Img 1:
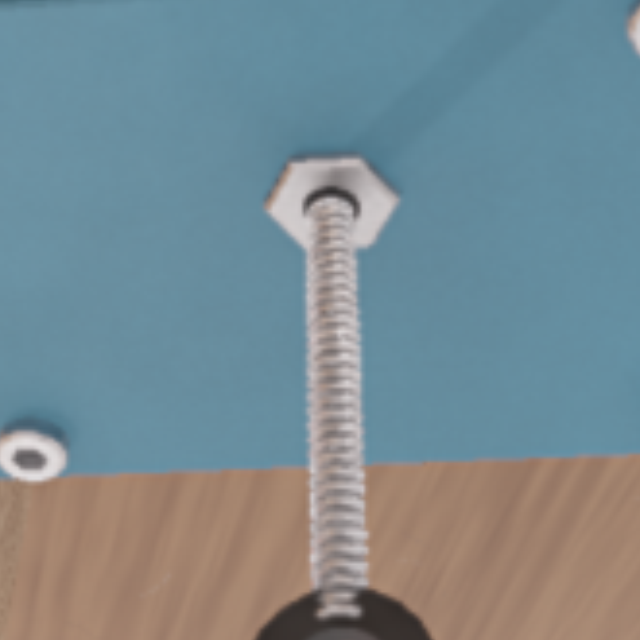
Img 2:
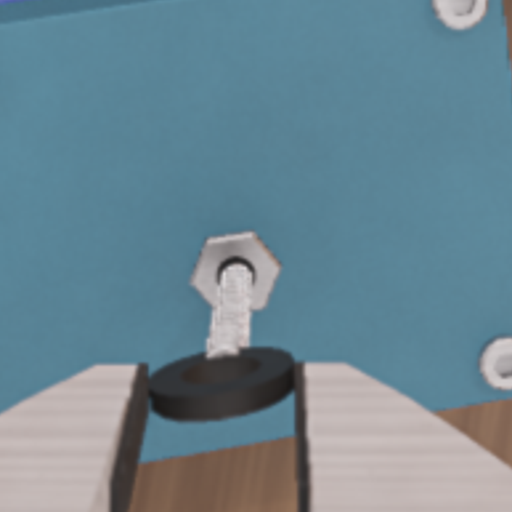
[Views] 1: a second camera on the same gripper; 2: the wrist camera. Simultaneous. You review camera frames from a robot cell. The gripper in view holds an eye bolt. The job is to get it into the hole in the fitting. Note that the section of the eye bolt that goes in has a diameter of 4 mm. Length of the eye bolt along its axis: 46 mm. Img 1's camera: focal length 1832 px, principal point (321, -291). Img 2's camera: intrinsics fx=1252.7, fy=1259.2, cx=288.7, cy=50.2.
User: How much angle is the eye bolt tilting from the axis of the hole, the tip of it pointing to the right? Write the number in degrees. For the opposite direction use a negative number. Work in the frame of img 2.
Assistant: 3
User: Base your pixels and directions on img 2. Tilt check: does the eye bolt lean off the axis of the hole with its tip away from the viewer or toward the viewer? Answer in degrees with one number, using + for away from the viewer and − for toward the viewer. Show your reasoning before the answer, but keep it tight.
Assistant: Tip at (236, 280)
30 mm back along its center line: (226, 352)
If it were straight, that would be at (248, 379)
The difference has a component of 28.2 px toward the viewer
At about 9.79 px/mm, that's 28.2 / 9.79 = 2.9 mm
Its back end leans asin(2.9 / 30) = 6° that way, so its tip points away from the viewer
So: 6
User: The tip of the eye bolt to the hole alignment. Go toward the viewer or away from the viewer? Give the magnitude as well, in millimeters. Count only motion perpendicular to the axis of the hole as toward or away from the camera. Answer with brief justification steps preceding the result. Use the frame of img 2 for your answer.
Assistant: Img 2: tip at (236, 280), hole at (236, 275)
Img 1: tip at (330, 211), hole at (331, 208)
Let g be the gap along the axis, d the offset away from img 2's camera, and s the offset to the right in img 2
s ≈ 0.0 mm
In img 2 it looks 0.5 mm out along the axis: 0.31 g + 0.95 d = 0.5
In img 1 it looks 0.3 mm out along the axis: 0.71 g - 0.7 d + 0.09 s = 0.3
Solving: g = 0.7 mm, d = 0.3 mm
So: 0.3 mm toward
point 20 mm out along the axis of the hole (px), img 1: (318, 407)
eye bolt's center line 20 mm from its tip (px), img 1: (335, 428)
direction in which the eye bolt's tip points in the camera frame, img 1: [-0.02, -0.58, 0.82]
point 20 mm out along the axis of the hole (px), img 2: (242, 336)
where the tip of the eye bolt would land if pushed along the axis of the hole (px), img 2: (236, 278)
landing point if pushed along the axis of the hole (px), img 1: (330, 205)
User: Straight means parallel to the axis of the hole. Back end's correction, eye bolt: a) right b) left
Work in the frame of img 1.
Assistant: b
